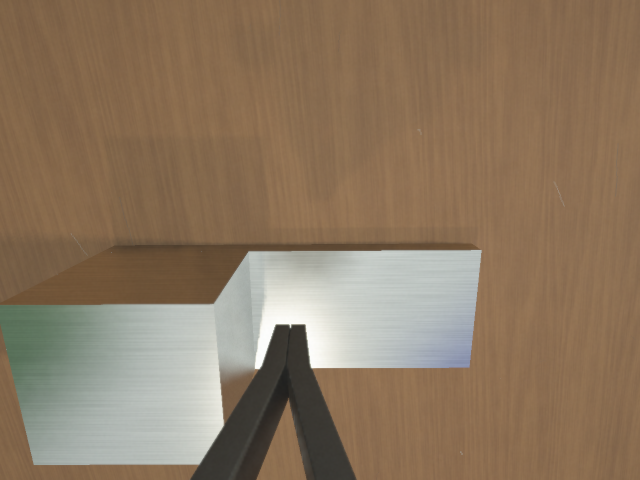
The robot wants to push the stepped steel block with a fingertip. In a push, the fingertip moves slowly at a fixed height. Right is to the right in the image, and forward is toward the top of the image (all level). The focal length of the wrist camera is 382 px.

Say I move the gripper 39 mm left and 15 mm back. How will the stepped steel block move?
It slides along with almost no turn.
